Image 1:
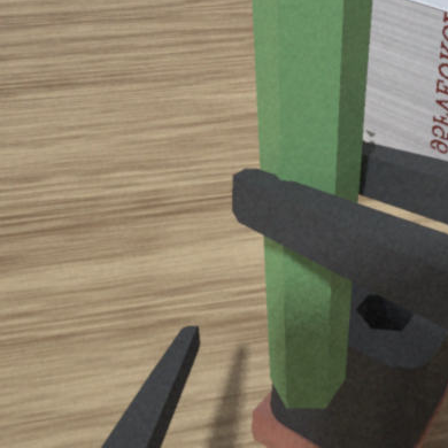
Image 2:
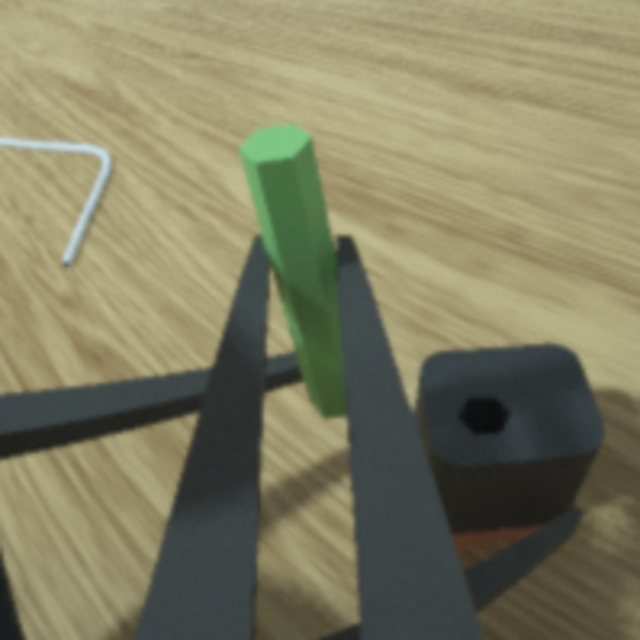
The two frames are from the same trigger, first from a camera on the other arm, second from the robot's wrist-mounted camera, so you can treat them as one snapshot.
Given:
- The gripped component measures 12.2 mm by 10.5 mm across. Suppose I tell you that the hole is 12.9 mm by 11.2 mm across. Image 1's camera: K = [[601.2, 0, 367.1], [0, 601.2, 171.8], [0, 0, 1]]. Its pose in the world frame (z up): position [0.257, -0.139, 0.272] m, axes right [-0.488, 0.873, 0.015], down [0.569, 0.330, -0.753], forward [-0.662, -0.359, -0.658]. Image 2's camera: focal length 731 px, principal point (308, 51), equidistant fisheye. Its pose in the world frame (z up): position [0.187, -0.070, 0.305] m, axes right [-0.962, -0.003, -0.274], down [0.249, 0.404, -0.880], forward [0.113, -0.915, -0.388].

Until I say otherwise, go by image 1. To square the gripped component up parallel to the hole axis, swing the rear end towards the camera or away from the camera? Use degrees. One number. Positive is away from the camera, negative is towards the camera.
9
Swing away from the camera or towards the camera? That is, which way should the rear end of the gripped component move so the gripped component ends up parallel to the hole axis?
Away
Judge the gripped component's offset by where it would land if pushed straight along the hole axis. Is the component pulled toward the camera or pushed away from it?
pulled
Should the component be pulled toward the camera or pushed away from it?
pushed
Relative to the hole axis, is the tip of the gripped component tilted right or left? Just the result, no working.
Right
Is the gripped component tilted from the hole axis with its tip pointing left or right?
Right
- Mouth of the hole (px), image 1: (384, 312)
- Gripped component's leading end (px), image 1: (307, 379)
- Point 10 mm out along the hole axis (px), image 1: (392, 275)
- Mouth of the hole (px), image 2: (484, 415)
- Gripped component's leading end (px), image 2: (337, 398)
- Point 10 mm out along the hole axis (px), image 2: (491, 388)
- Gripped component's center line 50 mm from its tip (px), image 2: (293, 221)
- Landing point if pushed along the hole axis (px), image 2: (337, 425)
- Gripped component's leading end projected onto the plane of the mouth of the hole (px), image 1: (302, 420)
